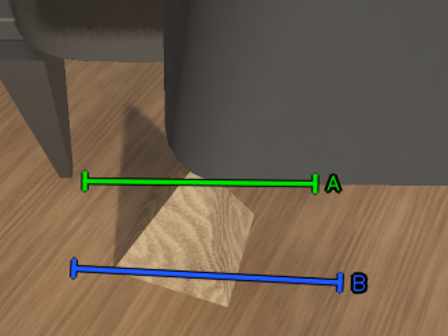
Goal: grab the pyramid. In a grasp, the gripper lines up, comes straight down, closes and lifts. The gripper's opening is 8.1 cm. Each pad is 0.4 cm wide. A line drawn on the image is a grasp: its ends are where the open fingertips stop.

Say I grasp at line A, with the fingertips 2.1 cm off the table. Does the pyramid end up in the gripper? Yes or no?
No
